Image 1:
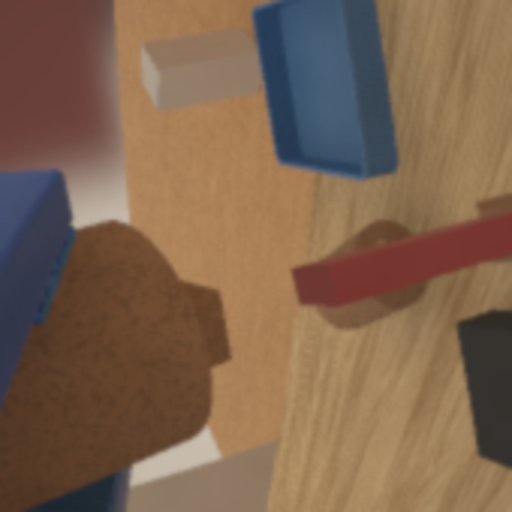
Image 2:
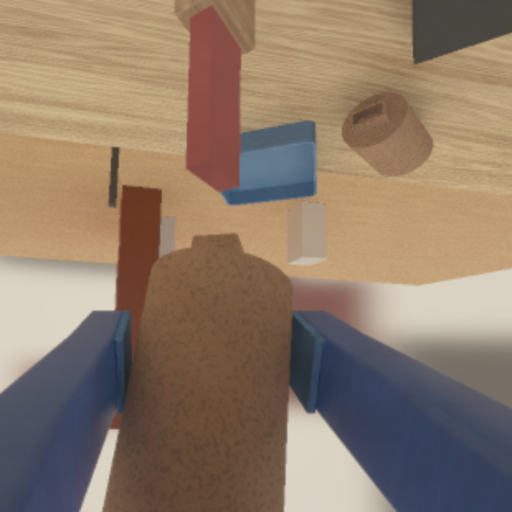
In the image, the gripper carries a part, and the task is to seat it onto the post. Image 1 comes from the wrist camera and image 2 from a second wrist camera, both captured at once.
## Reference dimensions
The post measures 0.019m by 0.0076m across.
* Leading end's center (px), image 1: (189, 314)
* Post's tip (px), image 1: (313, 286)
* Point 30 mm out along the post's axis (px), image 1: (156, 330)
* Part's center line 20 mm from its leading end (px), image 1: (93, 347)
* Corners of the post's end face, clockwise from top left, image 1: (290, 268), (328, 264), (339, 306), (299, 305)
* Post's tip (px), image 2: (213, 178)
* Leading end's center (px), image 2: (224, 255)
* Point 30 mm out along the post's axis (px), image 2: (211, 276)
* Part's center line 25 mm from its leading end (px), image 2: (214, 332)
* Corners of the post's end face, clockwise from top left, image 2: (185, 168), (208, 161), (239, 186), (218, 192)
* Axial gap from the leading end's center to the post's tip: 2.19 cm
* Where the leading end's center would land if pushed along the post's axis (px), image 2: (225, 188)
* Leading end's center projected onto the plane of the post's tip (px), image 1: (296, 284)
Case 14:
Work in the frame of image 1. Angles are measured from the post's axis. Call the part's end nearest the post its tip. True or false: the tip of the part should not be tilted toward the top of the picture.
True
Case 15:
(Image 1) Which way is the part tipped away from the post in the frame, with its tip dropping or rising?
rising
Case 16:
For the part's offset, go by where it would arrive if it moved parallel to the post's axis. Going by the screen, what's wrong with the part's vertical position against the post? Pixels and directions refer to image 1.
It's high
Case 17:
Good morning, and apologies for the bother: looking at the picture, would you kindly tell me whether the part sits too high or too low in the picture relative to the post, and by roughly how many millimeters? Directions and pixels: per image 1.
Too high, by 1.2 mm
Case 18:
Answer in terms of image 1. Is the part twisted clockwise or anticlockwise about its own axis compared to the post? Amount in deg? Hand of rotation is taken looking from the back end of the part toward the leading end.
Clockwise, 14°
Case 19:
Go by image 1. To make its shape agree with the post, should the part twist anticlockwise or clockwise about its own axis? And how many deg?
Anticlockwise, 14°
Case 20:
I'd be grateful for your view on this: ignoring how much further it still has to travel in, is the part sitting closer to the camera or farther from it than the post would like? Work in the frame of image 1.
farther
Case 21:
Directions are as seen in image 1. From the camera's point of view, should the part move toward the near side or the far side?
Toward the near side.
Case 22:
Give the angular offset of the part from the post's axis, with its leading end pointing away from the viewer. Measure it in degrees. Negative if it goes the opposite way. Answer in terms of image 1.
16
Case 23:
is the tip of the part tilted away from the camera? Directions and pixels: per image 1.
yes
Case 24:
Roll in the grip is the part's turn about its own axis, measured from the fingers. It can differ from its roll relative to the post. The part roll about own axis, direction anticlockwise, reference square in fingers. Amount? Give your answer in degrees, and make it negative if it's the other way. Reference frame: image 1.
22
